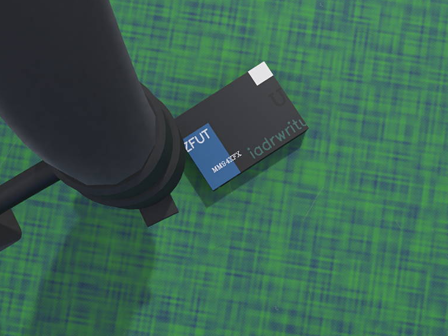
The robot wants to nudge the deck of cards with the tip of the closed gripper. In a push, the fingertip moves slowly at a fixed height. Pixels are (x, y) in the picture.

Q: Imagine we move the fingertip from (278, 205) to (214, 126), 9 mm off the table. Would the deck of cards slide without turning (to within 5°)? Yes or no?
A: No
